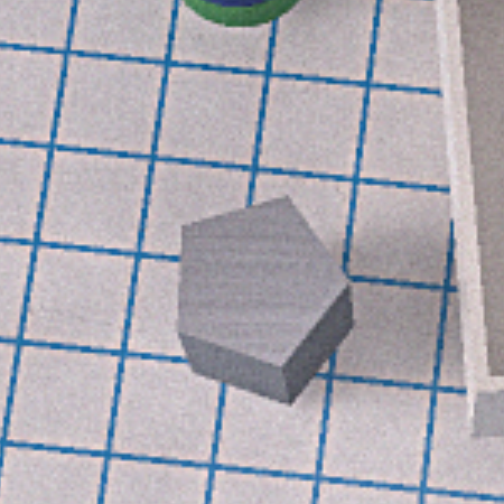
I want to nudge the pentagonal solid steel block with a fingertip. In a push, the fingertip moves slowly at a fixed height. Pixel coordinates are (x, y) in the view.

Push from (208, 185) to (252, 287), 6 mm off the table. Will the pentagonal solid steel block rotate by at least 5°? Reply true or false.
false
